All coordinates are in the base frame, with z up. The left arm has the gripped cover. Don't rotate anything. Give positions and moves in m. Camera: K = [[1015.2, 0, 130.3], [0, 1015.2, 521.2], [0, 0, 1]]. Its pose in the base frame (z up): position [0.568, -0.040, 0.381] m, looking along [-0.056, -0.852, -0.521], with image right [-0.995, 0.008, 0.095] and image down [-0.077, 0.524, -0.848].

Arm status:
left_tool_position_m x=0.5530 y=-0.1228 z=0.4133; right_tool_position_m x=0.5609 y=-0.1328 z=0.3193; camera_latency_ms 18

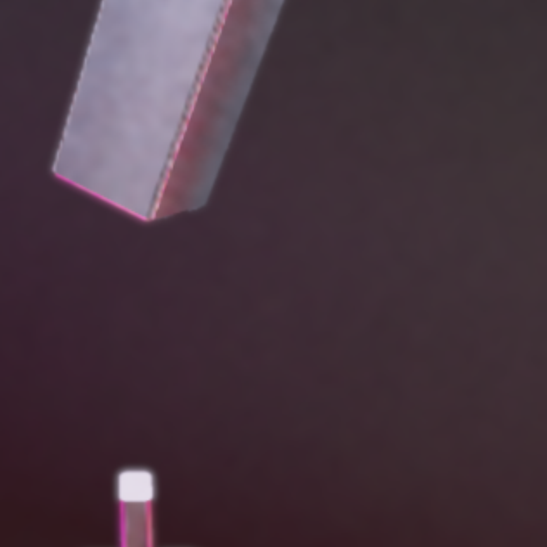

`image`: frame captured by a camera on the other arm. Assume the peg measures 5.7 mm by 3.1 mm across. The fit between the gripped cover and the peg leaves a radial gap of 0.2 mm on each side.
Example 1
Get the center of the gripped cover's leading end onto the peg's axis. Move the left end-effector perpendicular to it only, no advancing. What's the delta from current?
x=0.0002 y=-0.0019 z=0.0000

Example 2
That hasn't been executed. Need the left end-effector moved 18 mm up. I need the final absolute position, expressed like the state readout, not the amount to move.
x=0.5530 y=-0.1228 z=0.4313

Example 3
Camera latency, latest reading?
18 ms
